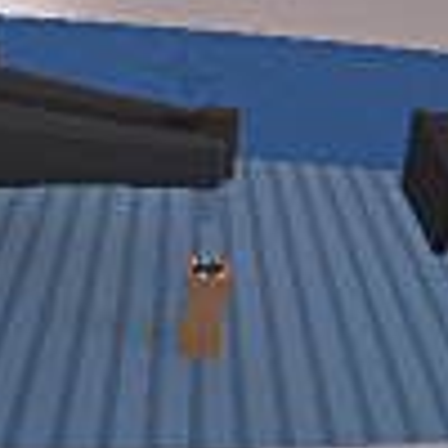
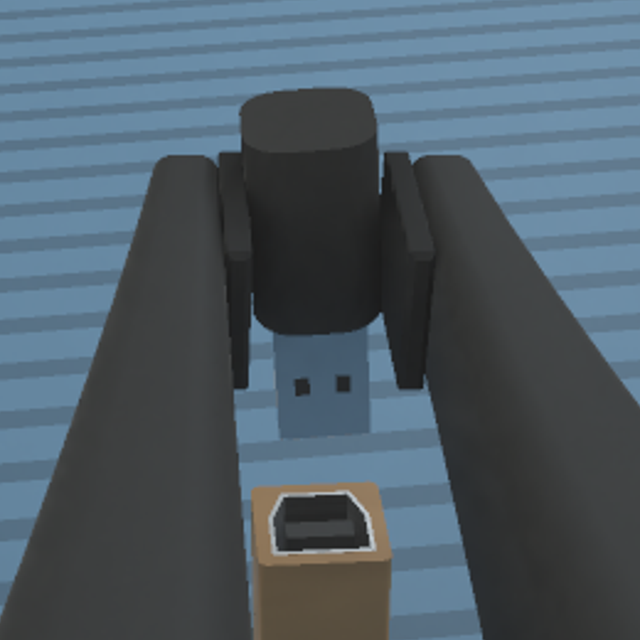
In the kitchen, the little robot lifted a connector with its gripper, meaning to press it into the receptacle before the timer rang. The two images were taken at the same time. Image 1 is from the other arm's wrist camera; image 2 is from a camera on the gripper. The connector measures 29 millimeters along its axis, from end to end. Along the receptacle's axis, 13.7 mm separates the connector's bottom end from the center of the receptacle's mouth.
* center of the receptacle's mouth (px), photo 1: [208, 268]
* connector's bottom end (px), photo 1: [207, 219]
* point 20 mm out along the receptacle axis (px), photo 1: [215, 197]
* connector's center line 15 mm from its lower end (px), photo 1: [213, 164]
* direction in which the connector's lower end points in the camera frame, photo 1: [-0.06, 0.96, 0.29]
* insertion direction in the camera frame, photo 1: [-0.05, 0.94, 0.33]
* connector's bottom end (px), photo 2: [321, 414]
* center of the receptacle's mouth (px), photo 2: [319, 522]
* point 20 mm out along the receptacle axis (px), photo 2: [321, 345]
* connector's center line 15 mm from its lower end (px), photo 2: [314, 271]
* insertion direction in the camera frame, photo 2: [0.04, 0.86, 0.52]
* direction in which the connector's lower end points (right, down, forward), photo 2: [0.09, 0.86, 0.51]
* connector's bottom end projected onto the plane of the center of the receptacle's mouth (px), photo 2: [320, 533]
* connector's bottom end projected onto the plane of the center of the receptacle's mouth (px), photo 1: [202, 267]

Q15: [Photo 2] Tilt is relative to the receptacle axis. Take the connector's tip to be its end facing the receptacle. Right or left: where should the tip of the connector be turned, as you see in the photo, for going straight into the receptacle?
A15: left

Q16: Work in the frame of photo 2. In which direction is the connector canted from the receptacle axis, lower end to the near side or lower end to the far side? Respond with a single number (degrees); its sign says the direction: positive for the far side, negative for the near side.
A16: 0.0

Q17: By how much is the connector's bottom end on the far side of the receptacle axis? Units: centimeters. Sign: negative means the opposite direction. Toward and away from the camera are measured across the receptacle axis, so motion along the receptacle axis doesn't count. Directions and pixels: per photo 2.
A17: -0.16

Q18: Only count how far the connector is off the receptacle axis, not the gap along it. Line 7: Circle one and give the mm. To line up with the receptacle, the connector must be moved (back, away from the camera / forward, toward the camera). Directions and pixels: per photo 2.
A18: Back, away from the camera, 1.6 mm

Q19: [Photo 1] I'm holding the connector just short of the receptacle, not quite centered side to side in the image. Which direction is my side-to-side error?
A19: Leftward.

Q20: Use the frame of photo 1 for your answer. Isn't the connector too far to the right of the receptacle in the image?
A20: No

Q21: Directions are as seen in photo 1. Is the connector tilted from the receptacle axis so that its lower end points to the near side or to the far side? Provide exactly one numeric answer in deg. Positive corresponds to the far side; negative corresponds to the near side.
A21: -2.8

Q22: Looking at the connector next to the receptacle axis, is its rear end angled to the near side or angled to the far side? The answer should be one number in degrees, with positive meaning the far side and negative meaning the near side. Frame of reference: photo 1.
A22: 2.8
